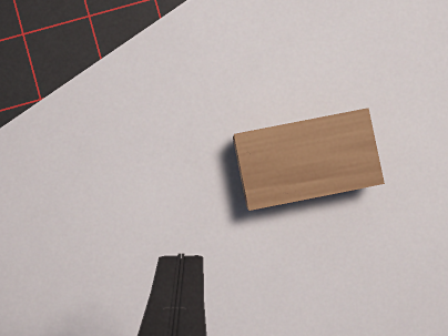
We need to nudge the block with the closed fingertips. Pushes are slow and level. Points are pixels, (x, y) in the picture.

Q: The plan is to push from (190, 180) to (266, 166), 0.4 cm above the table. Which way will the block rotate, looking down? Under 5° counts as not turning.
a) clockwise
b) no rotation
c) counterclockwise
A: b
